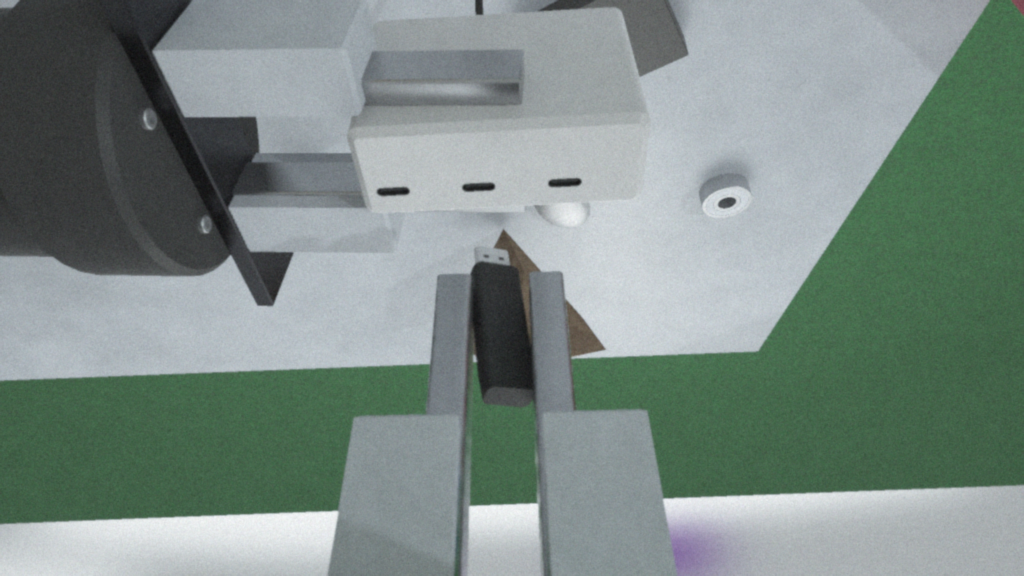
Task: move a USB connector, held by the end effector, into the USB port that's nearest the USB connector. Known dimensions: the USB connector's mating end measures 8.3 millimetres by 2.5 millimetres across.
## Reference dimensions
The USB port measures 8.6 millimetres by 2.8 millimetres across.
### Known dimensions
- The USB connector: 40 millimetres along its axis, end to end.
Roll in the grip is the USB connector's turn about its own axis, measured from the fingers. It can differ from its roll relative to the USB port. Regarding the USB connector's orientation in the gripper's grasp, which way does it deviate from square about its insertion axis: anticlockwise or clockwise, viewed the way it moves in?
Clockwise
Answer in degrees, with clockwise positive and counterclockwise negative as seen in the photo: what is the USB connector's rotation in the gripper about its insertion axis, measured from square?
+19.9°
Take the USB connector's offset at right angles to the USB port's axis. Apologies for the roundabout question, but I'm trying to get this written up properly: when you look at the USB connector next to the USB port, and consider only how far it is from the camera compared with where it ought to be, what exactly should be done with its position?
Move it closer to the camera
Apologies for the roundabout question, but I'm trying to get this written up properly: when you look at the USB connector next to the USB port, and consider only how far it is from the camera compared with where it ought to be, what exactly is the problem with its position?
It's too far from the camera
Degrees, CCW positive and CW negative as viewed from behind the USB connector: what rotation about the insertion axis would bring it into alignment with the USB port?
21.6°
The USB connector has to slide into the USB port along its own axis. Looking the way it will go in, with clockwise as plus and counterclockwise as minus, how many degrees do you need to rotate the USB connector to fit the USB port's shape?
-21.6°
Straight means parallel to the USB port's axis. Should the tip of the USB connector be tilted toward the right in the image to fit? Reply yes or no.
yes
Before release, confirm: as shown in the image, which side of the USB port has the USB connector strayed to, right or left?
Right
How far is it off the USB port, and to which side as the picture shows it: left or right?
3 mm to the right
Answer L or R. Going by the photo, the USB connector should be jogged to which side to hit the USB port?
L
